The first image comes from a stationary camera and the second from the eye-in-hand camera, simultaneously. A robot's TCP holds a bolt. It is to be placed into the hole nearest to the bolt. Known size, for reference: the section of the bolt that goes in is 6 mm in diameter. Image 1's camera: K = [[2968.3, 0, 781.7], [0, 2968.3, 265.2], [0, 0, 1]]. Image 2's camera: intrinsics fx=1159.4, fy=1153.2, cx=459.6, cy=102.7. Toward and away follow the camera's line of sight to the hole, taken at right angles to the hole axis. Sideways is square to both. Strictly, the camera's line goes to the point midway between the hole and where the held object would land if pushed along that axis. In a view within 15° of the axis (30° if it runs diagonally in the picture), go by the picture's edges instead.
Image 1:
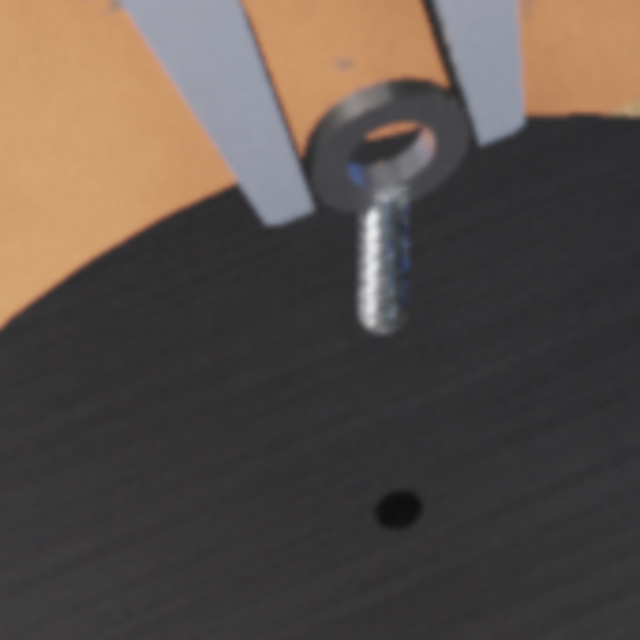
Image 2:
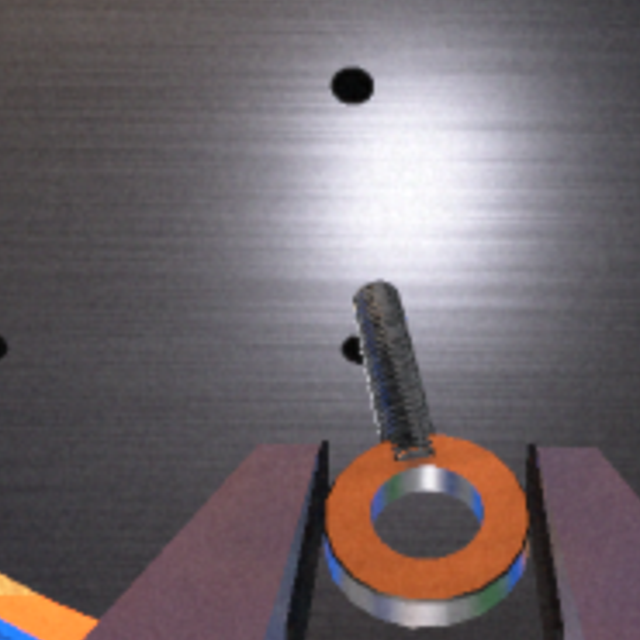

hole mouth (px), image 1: x=398, y=509
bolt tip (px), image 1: x=382, y=316
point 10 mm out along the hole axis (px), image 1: x=384, y=471
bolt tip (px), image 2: x=375, y=298
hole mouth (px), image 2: x=352, y=86
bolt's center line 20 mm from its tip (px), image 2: x=403, y=419
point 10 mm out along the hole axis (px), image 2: x=347, y=116
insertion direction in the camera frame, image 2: [-0.01, -0.46, 0.89]
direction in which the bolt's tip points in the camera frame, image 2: [-0.21, -0.51, 0.84]
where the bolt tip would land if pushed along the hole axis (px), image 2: x=393, y=112
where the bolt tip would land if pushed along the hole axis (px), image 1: x=451, y=516
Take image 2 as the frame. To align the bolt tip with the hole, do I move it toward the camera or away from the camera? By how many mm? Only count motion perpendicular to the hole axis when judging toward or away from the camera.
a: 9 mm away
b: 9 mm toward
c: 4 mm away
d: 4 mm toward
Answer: d
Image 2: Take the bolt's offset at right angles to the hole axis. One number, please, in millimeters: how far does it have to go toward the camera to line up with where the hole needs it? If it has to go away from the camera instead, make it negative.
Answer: +4 mm
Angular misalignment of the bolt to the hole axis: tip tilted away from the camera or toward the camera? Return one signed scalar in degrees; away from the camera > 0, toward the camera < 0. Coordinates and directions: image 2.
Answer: -2
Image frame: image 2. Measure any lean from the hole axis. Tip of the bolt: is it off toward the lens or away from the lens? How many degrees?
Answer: Toward the lens, 2°
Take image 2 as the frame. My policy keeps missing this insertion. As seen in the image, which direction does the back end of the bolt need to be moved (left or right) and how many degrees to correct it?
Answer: Left, 12 degrees
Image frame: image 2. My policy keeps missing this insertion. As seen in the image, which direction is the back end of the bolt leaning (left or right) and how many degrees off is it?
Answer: Right, 12 degrees
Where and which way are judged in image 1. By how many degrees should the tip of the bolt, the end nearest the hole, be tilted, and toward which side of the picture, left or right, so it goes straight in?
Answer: 12° to the right
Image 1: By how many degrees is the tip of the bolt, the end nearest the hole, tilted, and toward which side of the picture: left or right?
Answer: 12° to the left
